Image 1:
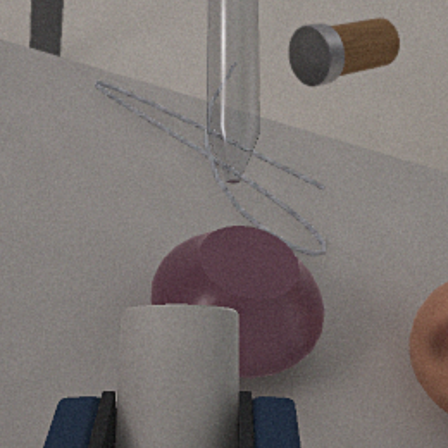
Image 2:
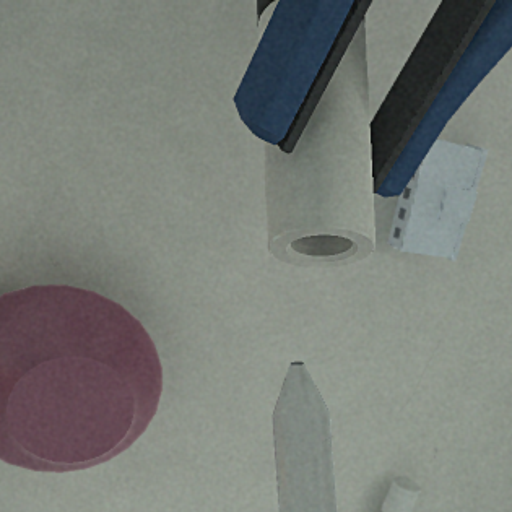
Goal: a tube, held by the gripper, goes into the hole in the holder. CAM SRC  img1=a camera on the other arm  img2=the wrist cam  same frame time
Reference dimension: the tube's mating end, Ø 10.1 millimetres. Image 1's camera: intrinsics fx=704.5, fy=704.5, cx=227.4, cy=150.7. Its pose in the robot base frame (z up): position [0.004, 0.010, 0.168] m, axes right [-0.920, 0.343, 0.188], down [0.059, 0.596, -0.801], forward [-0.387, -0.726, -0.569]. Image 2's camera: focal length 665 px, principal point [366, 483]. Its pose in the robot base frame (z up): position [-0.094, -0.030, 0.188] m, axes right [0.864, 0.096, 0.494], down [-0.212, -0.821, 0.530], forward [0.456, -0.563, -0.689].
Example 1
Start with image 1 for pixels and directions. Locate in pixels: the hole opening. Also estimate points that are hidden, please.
[180, 311]

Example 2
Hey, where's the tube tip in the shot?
[233, 181]

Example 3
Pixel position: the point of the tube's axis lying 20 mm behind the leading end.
[233, 80]

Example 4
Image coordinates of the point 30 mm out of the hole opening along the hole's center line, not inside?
[183, 148]

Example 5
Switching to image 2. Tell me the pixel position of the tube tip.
[297, 363]

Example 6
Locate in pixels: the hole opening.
[322, 249]

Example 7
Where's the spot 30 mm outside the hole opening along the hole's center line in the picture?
[329, 408]

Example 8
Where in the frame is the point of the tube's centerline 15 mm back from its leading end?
[303, 448]

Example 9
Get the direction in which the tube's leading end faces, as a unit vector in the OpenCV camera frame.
[-0.08, -1.00, 0.05]

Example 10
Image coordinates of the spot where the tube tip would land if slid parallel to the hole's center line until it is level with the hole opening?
[291, 233]

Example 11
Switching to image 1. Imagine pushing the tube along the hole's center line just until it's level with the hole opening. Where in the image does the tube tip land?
[233, 310]

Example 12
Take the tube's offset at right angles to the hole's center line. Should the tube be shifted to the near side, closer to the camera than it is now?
No

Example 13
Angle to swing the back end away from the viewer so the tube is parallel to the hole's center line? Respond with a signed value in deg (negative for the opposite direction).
+2

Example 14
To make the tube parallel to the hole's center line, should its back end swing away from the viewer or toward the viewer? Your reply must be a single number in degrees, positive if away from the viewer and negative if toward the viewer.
+2
